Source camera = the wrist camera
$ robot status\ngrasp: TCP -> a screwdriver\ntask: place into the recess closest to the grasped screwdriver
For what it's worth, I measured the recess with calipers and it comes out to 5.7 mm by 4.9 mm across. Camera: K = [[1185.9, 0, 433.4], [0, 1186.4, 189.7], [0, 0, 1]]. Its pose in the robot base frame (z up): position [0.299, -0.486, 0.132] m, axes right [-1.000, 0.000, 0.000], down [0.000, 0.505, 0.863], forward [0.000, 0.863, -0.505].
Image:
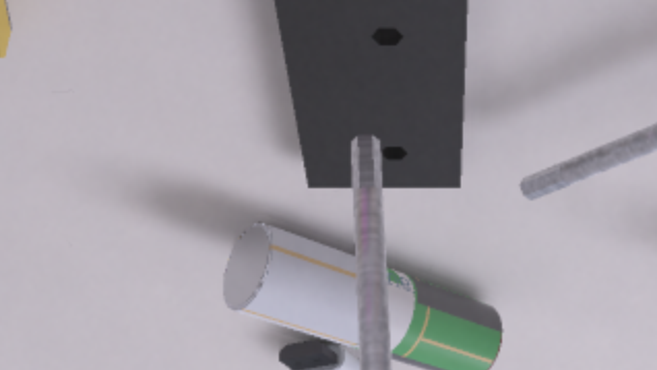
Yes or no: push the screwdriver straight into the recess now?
No. Swing the screwdriver's tail end 4° left and 3° closer to the camera, pivoting on its leading end. Move the screwdriver 3 mm right and 4 mm closer to the camera. Then push it straight in.

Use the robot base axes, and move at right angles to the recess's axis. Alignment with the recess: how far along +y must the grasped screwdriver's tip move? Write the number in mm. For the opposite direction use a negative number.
-4

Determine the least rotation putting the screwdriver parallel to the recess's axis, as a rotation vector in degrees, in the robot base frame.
[3, 4, 0]

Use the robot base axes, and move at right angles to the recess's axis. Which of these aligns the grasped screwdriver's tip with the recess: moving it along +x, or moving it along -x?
-x

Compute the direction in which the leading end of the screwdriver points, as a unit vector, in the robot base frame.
[0.07, -0.06, -1.00]

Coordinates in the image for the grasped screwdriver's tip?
[365, 140]

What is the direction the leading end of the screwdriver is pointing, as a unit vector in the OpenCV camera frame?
[-0.07, -0.89, 0.45]

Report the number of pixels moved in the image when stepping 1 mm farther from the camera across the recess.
3.6

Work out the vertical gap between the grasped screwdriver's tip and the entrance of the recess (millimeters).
19 mm

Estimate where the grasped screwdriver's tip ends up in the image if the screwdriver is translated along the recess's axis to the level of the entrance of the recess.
[368, 49]

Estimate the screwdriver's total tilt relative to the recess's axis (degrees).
5°
